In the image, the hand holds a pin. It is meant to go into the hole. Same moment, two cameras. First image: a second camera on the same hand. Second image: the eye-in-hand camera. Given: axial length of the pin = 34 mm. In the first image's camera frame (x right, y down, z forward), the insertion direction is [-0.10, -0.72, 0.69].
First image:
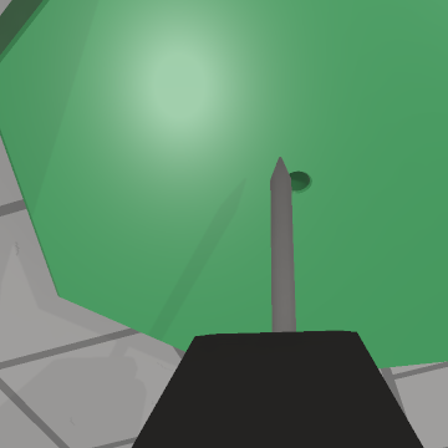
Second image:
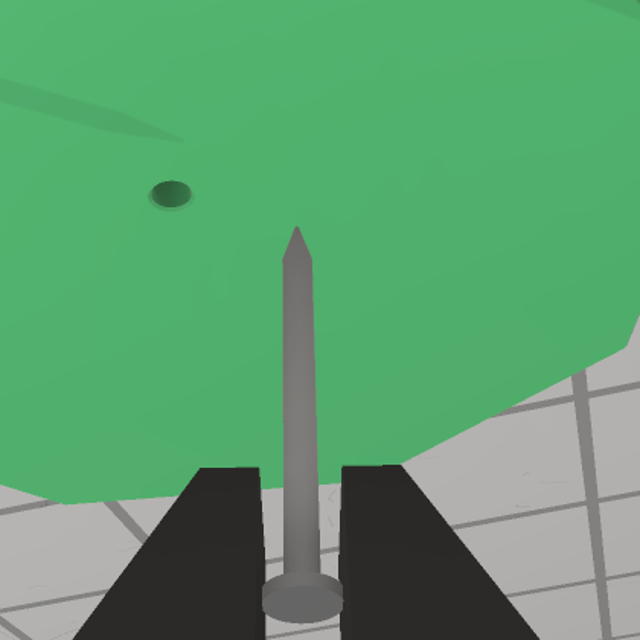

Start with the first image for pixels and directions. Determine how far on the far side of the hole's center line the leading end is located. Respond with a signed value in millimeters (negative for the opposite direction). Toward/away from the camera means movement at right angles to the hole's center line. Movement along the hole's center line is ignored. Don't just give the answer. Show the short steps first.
The first image: leading end at (280, 157), hole at (297, 182)
The second image: leading end at (296, 228), hole at (171, 196)
Let g be the gap along the axis, d the offset away from the first image's camera, and s the offset to the right in the first image
s ≈ -1.6 mm
In the first image it looks -3.2 mm out along the axis: 0.68 g + 0.73 d + 0.01 s = -3.2
In the second image it looks 10.3 mm across the axis (right is positive): -0.99 d + 0.17 s = 10.3
Solving: g = 6.8 mm, d = -10.7 mm
=> -10.7
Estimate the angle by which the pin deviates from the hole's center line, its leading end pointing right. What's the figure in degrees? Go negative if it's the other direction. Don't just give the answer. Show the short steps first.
Leading end at (280, 157)
20 mm back along its center line: (283, 295)
If it were straight, that would be at (300, 286)
The difference has a component of 18.4 px left
At about 9.73 px/mm, that's 18.4 / 9.73 = 1.9 mm
Its rear end leans asin(1.9 / 20) = 5° that way, so its leading end points right
=> 5
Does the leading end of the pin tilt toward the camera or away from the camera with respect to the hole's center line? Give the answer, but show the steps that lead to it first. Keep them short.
Leading end at (280, 157)
20 mm back along its center line: (283, 295)
If it were straight, that would be at (300, 286)
The difference has a component of 8.0 px away from the camera
At about 6.19 px/mm, that's 8.0 / 6.19 = 1.3 mm
Its rear end leans asin(1.3 / 20) = 4° that way, so its leading end points toward the camera
=> toward
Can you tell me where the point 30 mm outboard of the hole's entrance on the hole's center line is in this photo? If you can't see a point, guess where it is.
(328, 369)
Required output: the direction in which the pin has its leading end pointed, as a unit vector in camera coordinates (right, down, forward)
[-0.01, -0.77, 0.63]
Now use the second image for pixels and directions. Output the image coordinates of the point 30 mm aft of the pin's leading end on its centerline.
(301, 549)
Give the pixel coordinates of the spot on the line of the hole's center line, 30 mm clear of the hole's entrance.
(182, 506)
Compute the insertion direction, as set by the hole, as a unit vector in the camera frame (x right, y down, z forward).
[-0.08, -0.82, 0.56]
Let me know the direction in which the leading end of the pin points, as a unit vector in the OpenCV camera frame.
[-0.01, -0.77, 0.63]
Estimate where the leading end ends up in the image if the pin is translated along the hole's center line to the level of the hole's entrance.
(290, 168)
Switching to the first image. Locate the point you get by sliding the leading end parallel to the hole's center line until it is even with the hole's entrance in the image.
(274, 122)
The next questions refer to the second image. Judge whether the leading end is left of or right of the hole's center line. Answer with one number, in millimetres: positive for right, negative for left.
10.4
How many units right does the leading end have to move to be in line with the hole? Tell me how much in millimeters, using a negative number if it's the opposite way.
-10.4
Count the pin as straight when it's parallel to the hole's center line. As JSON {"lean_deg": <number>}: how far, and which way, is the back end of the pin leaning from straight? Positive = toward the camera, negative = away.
{"lean_deg": 5}
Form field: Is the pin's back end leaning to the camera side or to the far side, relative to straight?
The back end leans 5° to the camera side.
